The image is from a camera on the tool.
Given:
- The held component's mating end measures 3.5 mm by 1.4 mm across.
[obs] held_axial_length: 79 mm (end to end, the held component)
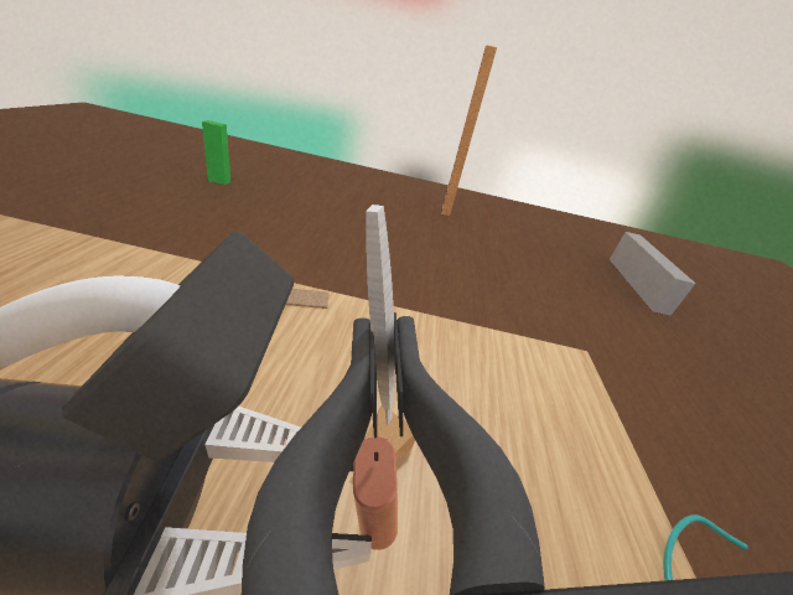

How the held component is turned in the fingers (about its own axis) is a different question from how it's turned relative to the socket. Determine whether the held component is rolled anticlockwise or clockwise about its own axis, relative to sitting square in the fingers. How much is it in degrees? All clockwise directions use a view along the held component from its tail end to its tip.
Hard to tell from this view: probably between 41° clockwise and 10° clockwise. A closer look or another angle would help.
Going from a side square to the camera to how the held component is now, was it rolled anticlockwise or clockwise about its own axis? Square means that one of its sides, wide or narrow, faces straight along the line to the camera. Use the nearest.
clockwise
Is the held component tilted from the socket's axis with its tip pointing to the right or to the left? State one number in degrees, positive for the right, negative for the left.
1
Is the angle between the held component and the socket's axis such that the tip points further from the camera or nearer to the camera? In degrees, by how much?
0°
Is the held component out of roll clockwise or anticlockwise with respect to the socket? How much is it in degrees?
Hard to tell from this view: somewhere between 29° clockwise and 2° anticlockwise. A closer look or another angle would help.
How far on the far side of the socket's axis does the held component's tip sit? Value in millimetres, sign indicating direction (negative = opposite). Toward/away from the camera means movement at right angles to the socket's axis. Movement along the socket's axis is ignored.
4.6
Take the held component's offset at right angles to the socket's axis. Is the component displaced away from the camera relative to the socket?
Yes
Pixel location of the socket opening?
[376, 456]
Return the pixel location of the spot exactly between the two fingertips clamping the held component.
[384, 335]
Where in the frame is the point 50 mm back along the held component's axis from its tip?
[381, 310]
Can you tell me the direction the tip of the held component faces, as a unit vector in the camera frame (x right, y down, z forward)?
[0.03, 0.80, 0.60]
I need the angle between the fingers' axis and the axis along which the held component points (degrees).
90°
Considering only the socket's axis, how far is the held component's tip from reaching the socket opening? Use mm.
13.7 mm
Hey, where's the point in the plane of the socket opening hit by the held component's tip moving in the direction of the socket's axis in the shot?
[389, 443]
